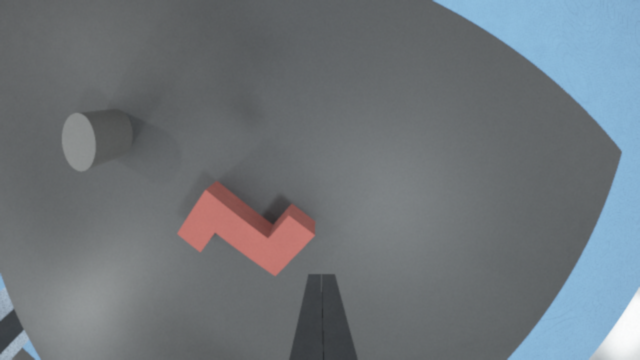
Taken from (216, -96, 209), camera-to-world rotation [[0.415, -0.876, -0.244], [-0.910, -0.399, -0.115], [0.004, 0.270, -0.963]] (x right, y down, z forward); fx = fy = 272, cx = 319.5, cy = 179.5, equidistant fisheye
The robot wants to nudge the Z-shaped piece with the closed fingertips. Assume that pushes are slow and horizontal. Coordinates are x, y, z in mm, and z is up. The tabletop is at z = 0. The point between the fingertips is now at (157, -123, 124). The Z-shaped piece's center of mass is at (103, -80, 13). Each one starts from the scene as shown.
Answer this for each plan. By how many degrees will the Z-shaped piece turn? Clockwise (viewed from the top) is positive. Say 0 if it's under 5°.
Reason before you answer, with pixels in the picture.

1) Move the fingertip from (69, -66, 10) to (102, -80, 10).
Center of mass: (244, 228)
Path: (219, 251) to (244, 228)
The line of the push goes through the center of mass.
That leaves almost no lever to turn it.
Answer: 0

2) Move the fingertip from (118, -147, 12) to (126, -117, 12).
Center of mass: (244, 228)
Path: (326, 244) to (296, 222)
Looking along the push, its line passes 33 mm right of the center of mass.
Pushing on the right turns it counterclockwise.
Answer: -13

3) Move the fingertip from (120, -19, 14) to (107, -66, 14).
Center of mass: (244, 228)
Path: (184, 181) to (230, 218)
The line of the push goes through the center of mass.
That leaves almost no lever to turn it.
Answer: 0
